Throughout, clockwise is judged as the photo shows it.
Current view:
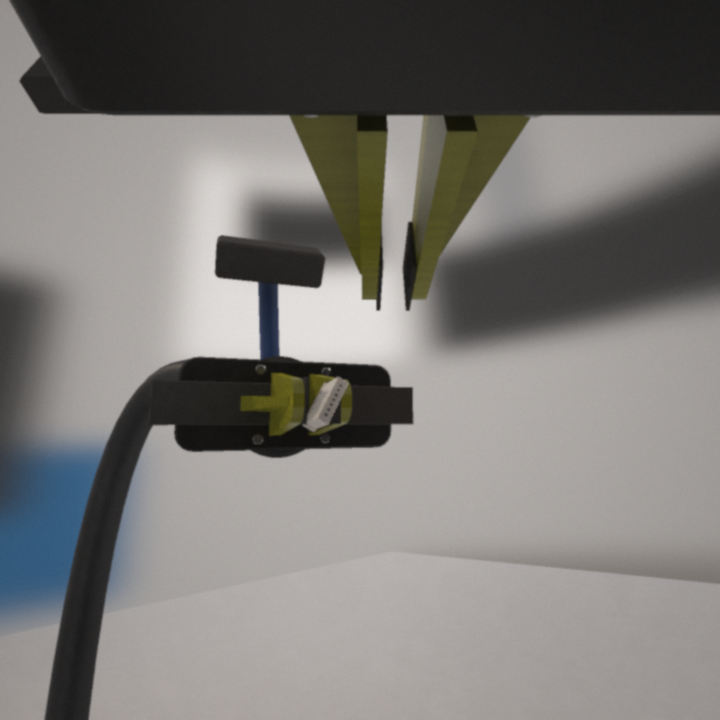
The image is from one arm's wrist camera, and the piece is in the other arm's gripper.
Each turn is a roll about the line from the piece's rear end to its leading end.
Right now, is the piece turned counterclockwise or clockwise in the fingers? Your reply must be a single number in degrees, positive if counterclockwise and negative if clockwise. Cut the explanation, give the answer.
-29.0
